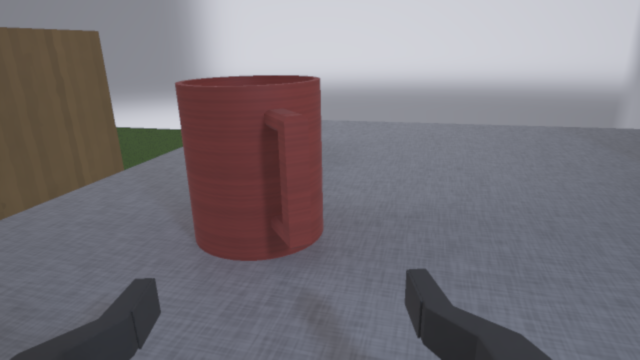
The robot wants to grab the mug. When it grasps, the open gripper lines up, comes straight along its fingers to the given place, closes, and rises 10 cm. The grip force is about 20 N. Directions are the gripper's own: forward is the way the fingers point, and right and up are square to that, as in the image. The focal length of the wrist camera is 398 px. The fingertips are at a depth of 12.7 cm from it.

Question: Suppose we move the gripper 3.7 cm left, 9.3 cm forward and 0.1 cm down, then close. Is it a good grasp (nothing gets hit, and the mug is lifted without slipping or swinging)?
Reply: No
